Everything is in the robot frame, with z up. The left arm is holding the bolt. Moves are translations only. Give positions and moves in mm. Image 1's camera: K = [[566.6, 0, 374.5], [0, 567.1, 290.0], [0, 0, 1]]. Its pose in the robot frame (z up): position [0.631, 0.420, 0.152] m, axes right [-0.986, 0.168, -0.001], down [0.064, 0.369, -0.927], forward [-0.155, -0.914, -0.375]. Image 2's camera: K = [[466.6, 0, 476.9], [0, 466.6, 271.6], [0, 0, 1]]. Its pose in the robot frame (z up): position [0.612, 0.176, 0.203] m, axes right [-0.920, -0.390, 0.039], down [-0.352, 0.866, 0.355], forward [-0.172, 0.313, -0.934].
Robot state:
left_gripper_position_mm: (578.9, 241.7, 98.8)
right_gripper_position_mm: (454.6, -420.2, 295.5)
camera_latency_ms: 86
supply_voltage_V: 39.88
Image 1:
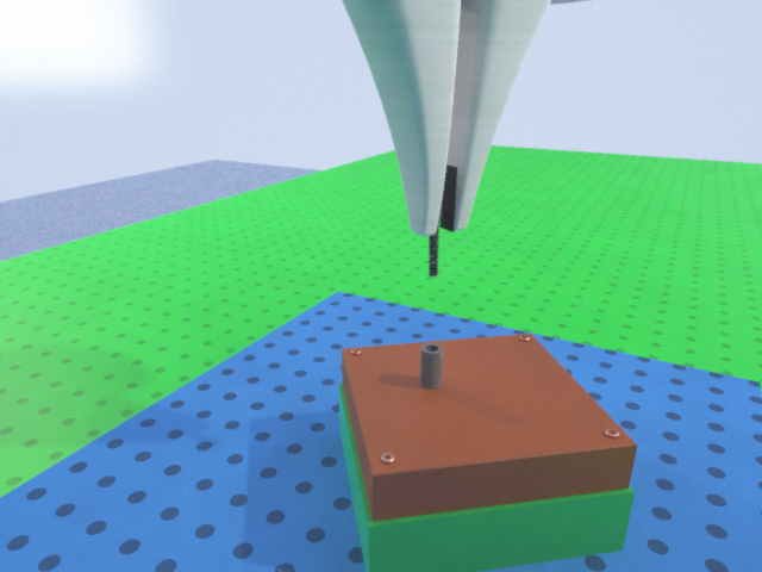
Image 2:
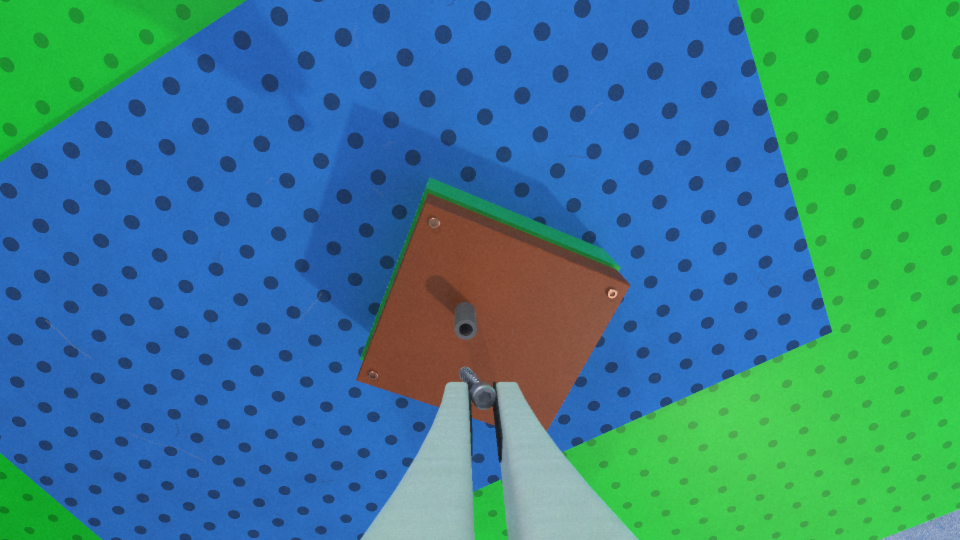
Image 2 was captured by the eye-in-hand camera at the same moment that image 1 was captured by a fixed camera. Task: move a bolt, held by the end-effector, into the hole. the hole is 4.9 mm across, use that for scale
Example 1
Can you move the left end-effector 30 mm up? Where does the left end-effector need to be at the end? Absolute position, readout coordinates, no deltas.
(578.9, 241.7, 128.8)

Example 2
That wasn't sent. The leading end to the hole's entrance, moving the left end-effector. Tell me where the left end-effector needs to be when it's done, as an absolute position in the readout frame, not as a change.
(578.3, 241.5, 71.5)
